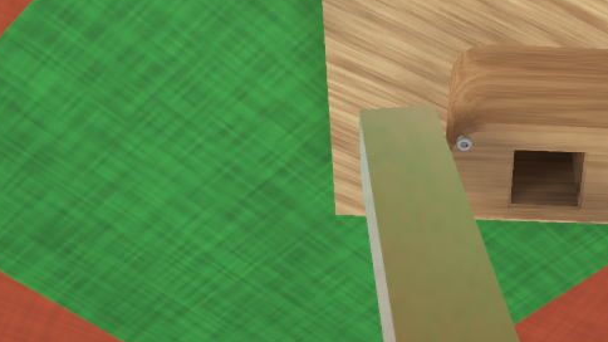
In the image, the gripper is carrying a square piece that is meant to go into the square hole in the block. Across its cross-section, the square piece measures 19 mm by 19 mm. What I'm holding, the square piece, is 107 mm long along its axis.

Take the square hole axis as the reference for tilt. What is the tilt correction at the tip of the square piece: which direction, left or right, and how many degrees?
Right, 12°

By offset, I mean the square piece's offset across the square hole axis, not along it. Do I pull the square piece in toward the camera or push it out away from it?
Push it out away from the camera, 18.7 mm.

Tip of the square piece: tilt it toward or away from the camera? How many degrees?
Toward, 12°

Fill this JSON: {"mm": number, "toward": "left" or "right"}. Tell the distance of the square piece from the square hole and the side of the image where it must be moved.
{"mm": 40.8, "toward": "right"}
